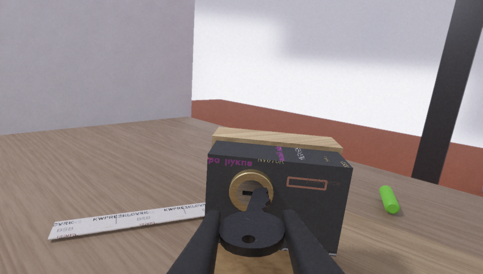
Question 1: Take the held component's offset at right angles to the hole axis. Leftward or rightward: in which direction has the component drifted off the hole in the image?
Rightward
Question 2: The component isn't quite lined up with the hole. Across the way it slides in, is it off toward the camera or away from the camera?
toward
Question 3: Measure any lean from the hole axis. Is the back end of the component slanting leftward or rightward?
It slants leftward.
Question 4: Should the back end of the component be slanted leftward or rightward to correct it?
It should be slanted rightward.
